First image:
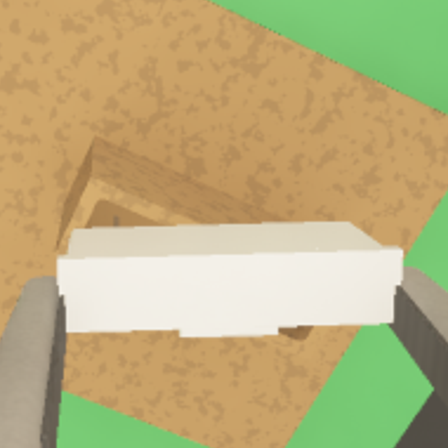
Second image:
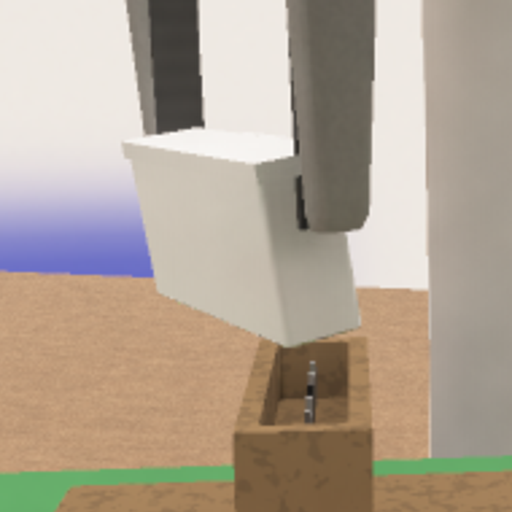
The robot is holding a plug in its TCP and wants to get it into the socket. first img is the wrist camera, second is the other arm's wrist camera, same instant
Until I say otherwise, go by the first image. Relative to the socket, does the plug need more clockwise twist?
Yes.
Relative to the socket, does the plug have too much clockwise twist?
No.
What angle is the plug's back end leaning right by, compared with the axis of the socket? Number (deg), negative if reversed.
3
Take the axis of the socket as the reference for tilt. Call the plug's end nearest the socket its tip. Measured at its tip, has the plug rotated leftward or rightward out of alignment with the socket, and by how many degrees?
Leftward, 3°
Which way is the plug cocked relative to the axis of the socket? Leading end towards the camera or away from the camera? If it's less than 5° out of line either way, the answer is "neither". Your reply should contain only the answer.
away
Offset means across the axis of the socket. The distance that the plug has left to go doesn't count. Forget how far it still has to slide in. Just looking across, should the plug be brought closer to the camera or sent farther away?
farther away
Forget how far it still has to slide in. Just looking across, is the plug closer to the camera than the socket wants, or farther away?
closer
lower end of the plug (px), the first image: (211, 254)
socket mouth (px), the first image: (204, 272)
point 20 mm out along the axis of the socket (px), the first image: (220, 334)
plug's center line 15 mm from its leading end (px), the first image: (225, 283)
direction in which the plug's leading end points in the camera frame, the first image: [-0.01, -0.22, 0.98]
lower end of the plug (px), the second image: (251, 309)
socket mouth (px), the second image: (309, 378)
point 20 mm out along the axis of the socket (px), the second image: (305, 204)
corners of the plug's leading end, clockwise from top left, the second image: (156, 294), (222, 277), (365, 327), (287, 350)
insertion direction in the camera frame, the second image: [-0.01, 0.98, 0.18]
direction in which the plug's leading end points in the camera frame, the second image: [0.12, 0.96, 0.25]
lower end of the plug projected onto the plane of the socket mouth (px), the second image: (253, 386)
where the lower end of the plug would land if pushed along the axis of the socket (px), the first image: (204, 231)
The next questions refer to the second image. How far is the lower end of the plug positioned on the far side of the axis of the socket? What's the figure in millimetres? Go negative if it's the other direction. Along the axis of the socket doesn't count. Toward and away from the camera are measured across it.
-3
